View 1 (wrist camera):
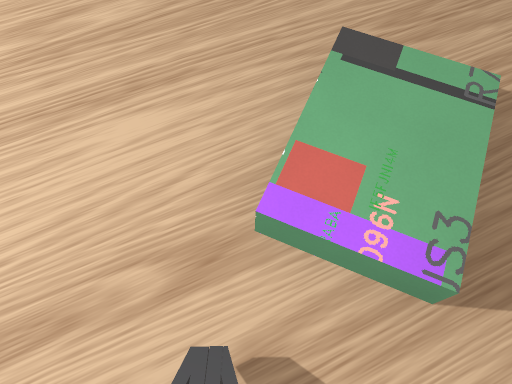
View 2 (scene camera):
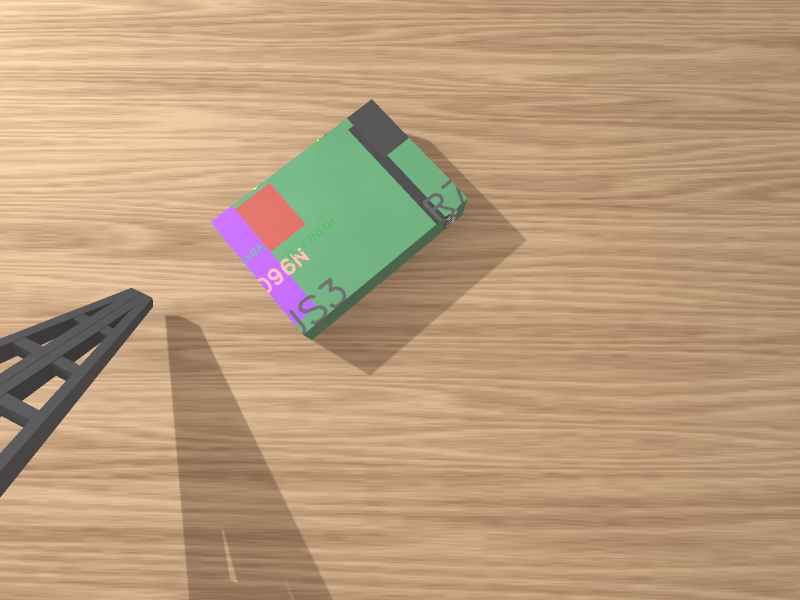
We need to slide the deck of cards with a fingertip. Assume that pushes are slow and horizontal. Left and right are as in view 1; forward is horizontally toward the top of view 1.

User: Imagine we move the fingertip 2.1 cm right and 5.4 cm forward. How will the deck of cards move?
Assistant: It slides, and turns clockwise by about 15° (seen from above).
